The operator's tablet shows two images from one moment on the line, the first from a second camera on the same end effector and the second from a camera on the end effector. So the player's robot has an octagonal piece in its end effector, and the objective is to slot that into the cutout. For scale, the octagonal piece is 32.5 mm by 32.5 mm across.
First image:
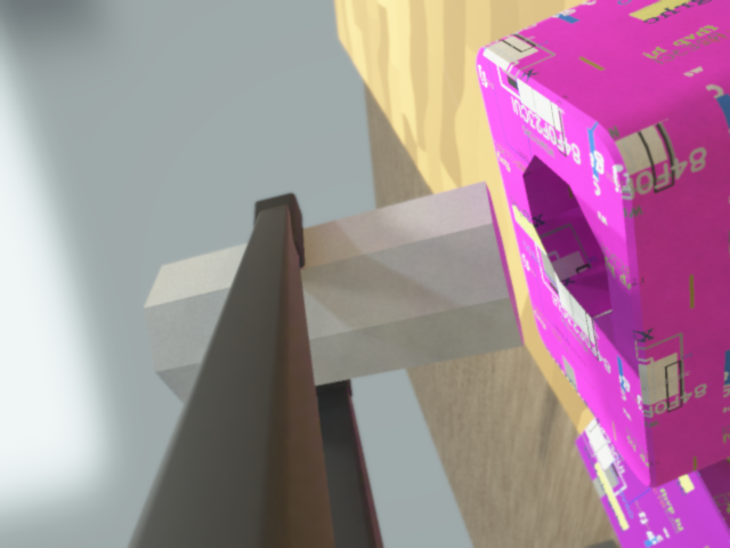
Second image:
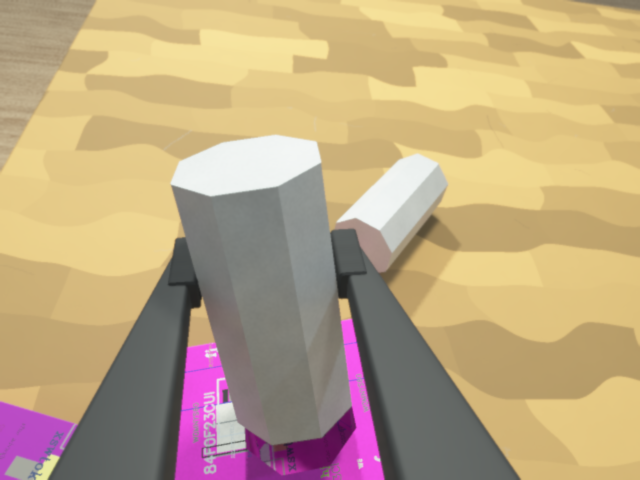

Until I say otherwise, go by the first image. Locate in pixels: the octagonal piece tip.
(505, 264)
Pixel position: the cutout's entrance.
(563, 239)
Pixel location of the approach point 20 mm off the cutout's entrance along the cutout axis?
(472, 278)
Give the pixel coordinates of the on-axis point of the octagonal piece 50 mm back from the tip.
(281, 314)
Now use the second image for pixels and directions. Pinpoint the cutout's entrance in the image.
(298, 416)
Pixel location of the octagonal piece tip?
(293, 396)
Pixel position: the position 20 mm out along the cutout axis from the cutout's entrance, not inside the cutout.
(291, 384)
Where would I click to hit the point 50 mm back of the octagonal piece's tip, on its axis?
(264, 249)
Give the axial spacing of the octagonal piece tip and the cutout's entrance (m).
0.013 m
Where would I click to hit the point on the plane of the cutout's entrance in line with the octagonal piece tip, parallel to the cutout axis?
(298, 416)
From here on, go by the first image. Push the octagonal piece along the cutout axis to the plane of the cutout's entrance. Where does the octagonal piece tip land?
(563, 239)
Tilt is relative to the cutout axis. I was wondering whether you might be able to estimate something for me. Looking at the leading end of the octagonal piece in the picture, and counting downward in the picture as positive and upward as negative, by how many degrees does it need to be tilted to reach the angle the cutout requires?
-11°
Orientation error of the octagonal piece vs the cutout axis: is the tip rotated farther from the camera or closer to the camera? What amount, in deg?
closer, 13°
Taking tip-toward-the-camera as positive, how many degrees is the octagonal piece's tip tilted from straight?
13 degrees
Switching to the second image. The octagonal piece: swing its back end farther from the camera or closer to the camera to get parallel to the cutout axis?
closer
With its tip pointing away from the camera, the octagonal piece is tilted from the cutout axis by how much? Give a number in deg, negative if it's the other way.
-17
